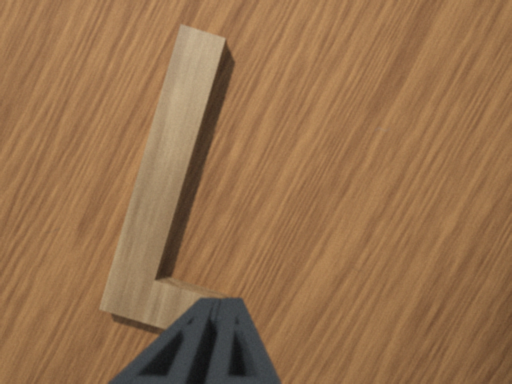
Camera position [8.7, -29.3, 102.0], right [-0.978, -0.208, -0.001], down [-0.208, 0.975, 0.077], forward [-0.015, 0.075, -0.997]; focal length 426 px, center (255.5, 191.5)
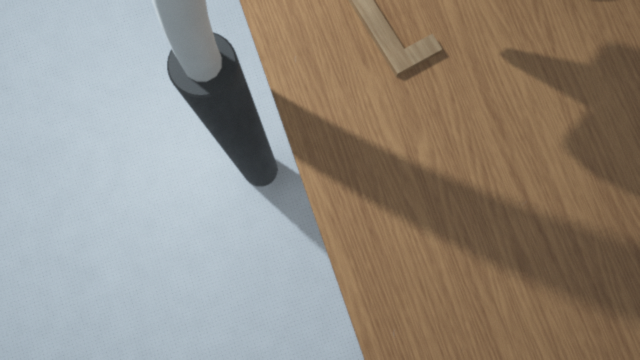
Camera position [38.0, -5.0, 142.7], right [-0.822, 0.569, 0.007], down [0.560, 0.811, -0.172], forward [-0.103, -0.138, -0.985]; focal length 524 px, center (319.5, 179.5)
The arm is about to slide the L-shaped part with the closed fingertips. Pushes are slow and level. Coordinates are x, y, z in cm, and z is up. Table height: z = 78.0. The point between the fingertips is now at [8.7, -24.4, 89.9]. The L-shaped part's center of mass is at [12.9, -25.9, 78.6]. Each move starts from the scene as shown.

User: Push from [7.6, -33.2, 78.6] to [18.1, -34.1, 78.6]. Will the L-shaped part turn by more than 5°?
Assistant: Yes

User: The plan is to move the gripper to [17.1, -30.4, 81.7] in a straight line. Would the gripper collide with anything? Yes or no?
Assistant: No

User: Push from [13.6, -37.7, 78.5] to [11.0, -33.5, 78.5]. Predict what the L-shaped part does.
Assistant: It slides, and turns clockwise by about 10° (seen from above).

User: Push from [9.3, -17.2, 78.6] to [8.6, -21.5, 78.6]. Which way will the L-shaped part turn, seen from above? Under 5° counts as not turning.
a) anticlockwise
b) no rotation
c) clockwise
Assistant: a

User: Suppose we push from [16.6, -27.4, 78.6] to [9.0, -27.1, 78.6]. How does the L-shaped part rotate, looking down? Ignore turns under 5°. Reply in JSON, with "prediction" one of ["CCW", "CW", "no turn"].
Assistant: {"prediction": "CW"}

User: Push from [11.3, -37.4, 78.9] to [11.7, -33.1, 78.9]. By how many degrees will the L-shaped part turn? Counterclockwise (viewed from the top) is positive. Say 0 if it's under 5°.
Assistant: 0
